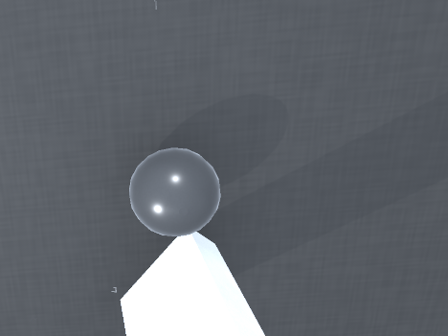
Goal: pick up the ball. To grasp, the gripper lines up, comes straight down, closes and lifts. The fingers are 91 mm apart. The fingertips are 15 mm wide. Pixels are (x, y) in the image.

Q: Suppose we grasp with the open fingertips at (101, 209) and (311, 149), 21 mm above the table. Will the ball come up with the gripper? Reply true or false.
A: true
